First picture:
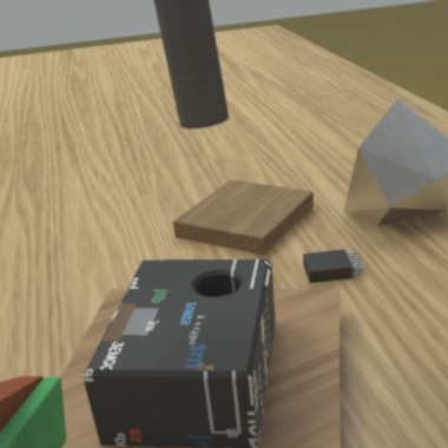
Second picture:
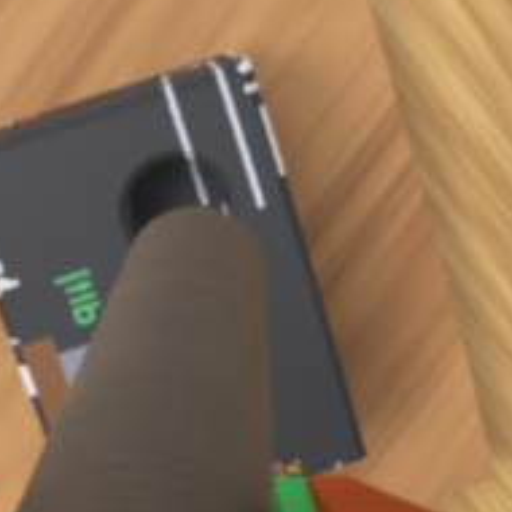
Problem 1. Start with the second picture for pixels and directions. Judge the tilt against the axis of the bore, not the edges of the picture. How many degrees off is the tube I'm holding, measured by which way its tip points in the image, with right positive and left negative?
5°
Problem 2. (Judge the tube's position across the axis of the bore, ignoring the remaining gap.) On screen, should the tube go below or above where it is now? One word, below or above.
below
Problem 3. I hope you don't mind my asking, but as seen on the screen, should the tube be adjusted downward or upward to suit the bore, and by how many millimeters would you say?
Downward, 4.2 mm
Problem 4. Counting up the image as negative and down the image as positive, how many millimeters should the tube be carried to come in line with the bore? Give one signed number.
+4.2 mm
